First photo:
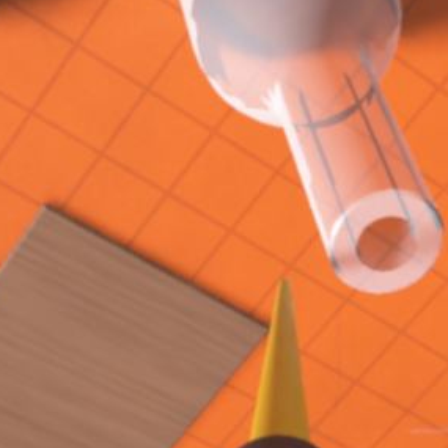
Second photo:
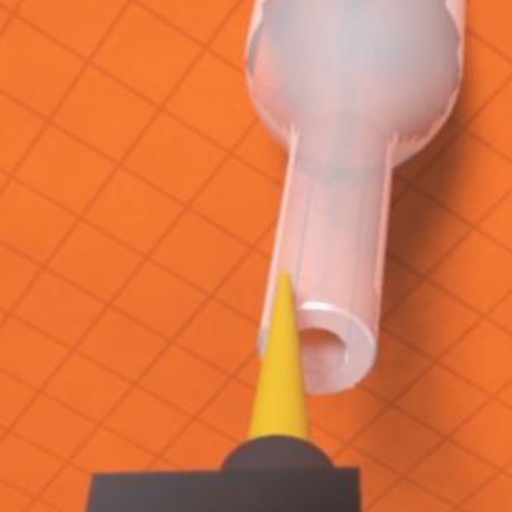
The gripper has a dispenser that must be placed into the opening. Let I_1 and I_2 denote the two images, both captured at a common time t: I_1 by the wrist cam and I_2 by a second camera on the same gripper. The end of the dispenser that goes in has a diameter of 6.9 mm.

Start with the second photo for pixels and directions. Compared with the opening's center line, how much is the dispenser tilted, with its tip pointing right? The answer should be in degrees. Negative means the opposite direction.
-3.5
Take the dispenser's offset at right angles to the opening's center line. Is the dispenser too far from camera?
No
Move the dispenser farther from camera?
Yes
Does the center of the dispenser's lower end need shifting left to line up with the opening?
no
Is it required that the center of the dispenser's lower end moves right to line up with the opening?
yes
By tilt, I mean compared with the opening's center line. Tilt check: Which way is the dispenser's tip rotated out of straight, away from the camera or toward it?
The tip is rotated 10.8° away from the camera.
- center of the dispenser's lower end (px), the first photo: [284, 284]
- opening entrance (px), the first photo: [387, 244]
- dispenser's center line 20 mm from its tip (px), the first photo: [282, 373]
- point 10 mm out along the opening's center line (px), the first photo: [406, 290]
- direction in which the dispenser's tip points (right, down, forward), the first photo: [0.03, -0.61, 0.79]
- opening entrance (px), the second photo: [316, 352]
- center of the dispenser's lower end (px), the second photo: [284, 276]
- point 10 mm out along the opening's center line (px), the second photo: [308, 409]
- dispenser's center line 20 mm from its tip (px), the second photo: [281, 369]
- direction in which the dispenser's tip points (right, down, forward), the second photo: [0.03, -0.61, 0.79]
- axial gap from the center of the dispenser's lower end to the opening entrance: 2.2 mm
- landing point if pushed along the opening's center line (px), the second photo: [286, 264]
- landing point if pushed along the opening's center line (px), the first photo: [281, 274]
